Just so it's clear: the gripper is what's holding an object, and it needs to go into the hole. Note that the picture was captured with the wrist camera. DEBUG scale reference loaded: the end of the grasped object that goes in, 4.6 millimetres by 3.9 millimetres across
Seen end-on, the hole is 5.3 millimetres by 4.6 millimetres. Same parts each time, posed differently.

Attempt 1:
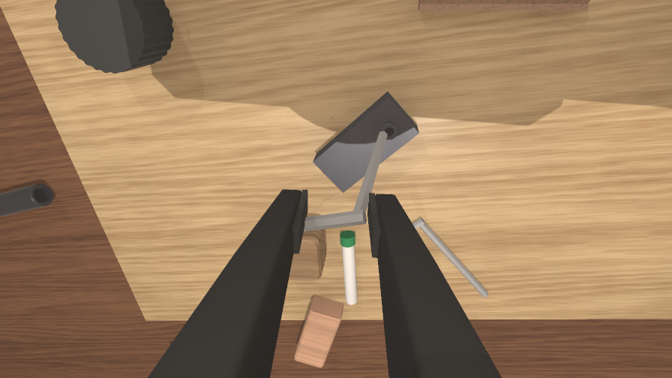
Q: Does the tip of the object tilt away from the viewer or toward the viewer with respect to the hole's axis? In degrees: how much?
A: Toward, 2.1°
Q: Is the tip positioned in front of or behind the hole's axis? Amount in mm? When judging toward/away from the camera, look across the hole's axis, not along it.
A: In front, 3.5 mm

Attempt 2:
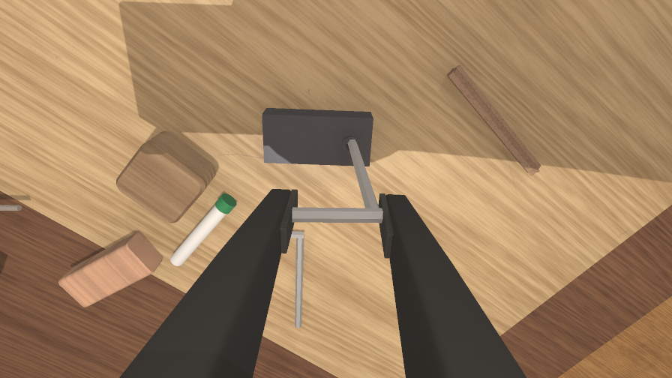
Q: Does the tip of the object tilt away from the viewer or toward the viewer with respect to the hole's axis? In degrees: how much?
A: Toward, 0.7°
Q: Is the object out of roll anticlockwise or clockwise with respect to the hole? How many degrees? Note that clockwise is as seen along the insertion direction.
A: 0.0°
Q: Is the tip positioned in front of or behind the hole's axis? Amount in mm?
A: In front, 2.4 mm

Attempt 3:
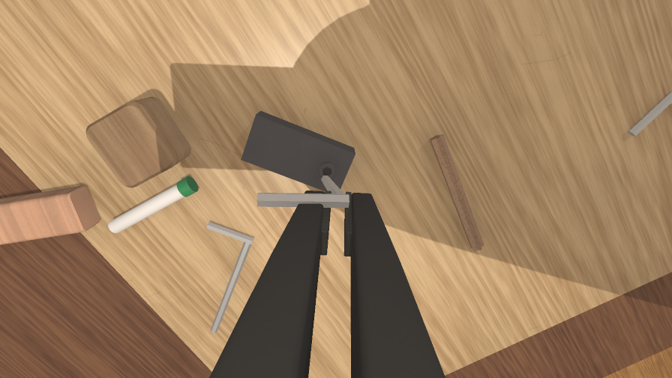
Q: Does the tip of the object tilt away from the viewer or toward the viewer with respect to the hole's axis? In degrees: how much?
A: Away, 13.2°
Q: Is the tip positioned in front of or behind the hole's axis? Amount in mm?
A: Behind, 1.6 mm

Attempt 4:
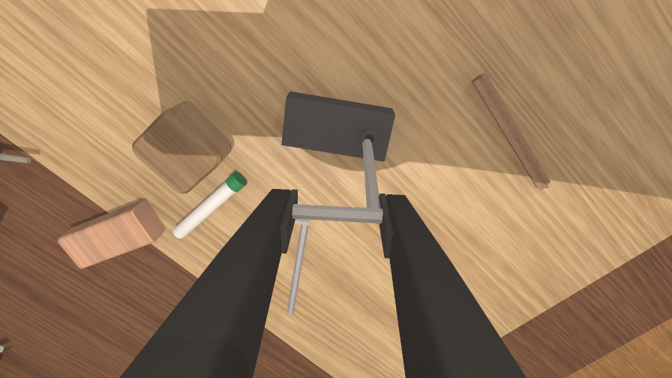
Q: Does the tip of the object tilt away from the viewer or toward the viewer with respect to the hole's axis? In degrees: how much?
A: Toward, 0.3°
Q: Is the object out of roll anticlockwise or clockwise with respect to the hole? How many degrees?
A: Anticlockwise, 6.8°

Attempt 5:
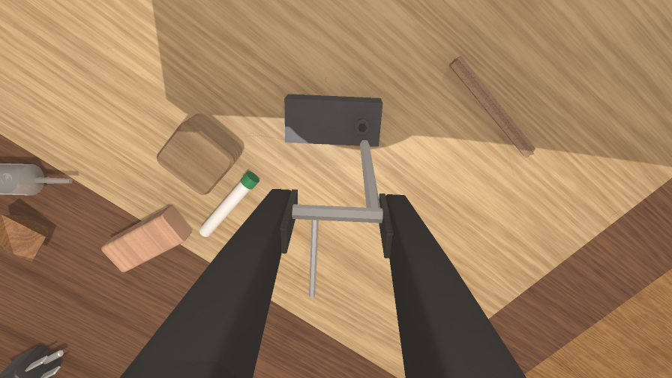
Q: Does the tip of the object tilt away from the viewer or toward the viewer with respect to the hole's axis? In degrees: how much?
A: 0.0°
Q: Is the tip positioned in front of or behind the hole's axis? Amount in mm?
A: 0.0 mm

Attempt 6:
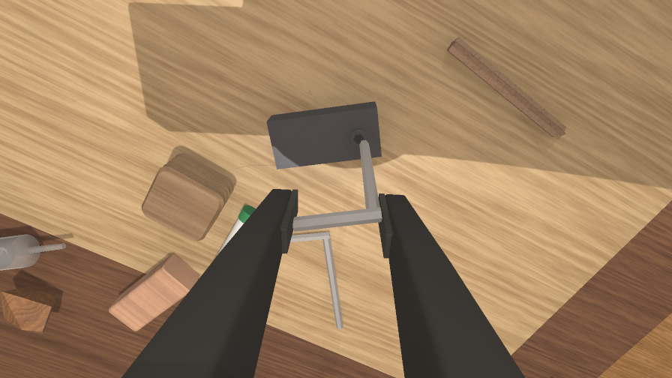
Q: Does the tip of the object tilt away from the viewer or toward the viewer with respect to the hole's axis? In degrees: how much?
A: 0.0°
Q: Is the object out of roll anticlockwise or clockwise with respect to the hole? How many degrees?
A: Anticlockwise, 0.2°
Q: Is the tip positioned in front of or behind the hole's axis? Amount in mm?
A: Behind, 2.3 mm

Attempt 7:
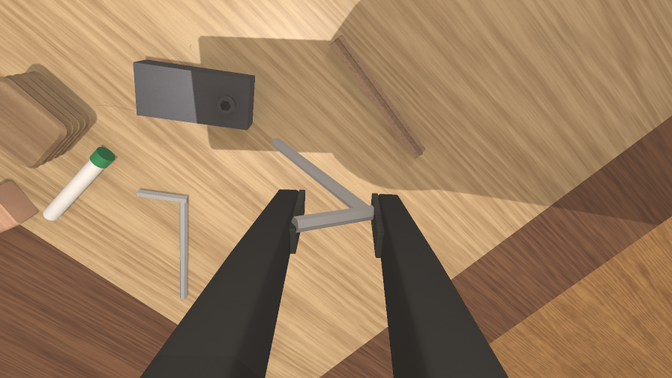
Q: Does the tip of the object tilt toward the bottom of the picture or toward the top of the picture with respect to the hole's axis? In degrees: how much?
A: Up, 3.5°
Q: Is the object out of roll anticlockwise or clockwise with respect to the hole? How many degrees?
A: Clockwise, 0.3°
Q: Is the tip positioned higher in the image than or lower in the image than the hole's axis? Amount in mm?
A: Lower, 13.6 mm

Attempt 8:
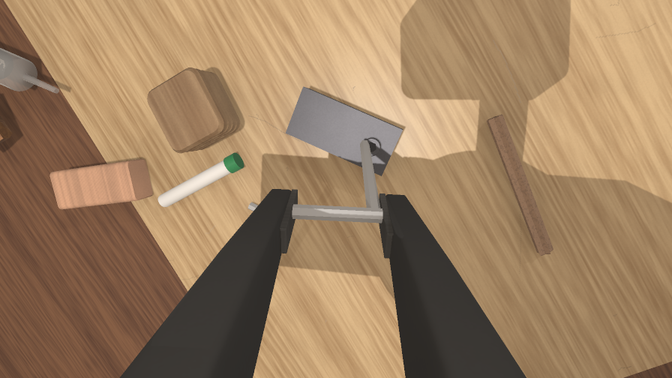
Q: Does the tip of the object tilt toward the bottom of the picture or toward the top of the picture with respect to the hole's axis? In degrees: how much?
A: Up, 13.7°
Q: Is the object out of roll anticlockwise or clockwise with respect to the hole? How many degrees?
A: Anticlockwise, 19.3°
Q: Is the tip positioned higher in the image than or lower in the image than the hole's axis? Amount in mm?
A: Higher, 1.7 mm
